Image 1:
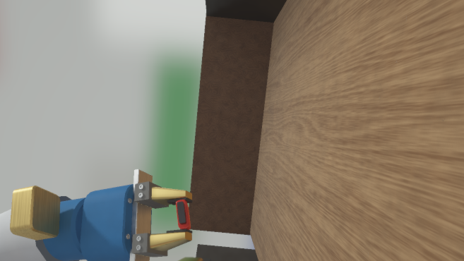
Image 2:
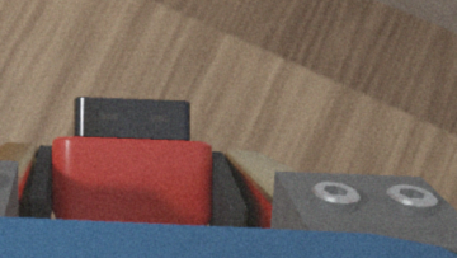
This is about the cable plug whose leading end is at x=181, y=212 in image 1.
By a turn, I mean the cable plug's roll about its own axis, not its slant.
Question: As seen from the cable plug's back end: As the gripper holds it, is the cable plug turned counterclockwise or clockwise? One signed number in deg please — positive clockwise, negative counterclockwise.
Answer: 7

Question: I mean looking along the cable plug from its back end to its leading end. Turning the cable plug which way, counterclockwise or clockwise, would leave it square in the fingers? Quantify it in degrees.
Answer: 7 degrees counterclockwise
